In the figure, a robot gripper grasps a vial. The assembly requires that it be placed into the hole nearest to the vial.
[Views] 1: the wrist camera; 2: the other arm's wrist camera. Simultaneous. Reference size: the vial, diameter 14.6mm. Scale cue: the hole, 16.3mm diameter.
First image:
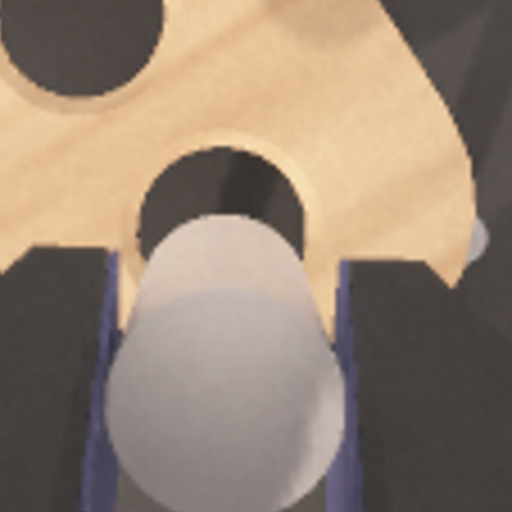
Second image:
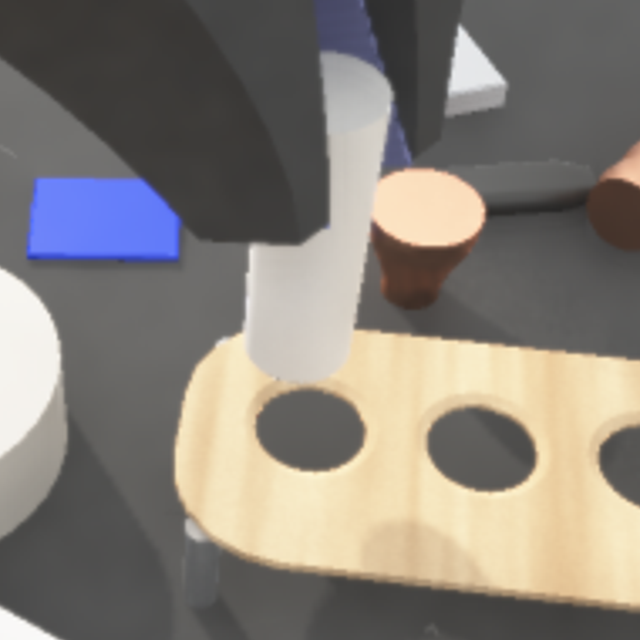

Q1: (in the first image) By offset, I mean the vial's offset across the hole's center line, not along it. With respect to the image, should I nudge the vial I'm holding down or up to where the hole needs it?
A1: up
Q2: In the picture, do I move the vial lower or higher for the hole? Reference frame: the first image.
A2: Move it higher in the picture.
